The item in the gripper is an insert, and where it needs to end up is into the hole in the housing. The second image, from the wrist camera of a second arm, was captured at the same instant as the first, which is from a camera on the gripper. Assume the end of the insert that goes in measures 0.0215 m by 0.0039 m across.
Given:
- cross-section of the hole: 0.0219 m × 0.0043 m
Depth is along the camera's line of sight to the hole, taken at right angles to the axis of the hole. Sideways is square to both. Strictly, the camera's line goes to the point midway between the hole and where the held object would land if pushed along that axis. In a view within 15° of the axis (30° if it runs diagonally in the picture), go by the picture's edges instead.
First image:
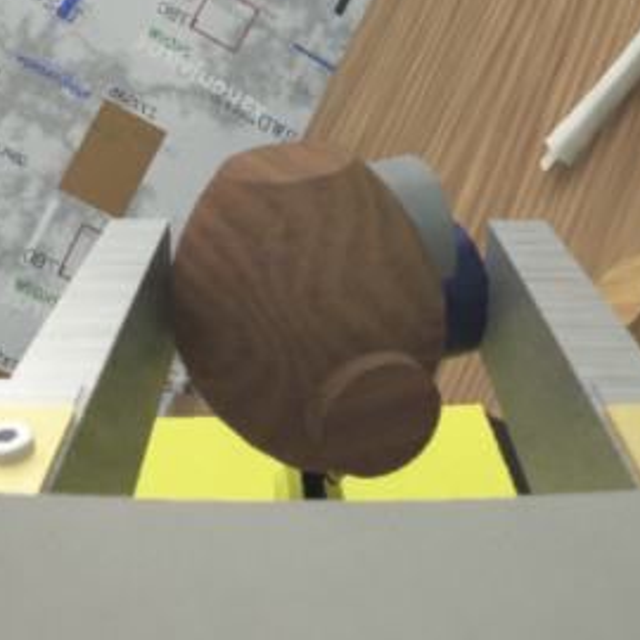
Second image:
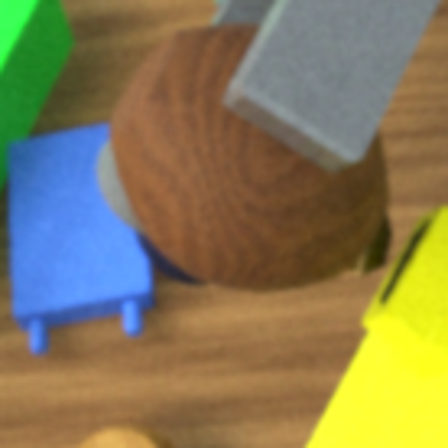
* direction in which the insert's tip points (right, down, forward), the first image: [0.11, 0.91, 0.40]
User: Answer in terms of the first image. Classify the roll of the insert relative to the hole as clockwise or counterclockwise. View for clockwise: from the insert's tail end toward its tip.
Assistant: counterclockwise
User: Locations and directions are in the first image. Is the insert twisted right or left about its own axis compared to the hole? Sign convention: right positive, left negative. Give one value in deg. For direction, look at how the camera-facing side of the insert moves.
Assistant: 16.3
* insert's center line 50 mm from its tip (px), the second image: [178, 106]
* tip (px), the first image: [326, 473]
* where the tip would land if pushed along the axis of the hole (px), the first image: [325, 487]
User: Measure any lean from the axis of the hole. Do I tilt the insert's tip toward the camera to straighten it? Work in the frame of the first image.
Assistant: No.
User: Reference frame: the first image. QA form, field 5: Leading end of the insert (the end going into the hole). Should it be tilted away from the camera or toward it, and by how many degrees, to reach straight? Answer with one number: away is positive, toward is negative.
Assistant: 5.6°
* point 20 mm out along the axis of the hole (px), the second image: [323, 200]
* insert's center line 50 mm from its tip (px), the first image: [292, 208]
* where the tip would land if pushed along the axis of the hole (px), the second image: [400, 261]
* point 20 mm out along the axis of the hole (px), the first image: [314, 396]
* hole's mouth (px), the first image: [313, 483]
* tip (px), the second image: [386, 251]
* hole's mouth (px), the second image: [403, 263]
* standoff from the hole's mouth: 3.4 mm
